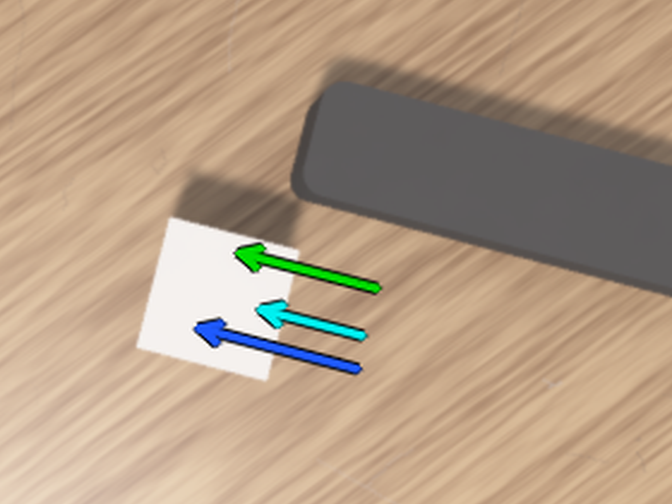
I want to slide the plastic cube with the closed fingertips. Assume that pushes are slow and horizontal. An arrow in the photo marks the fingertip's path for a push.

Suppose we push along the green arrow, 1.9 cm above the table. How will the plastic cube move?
It slides, and turns counterclockwise by about 25° (seen from above).
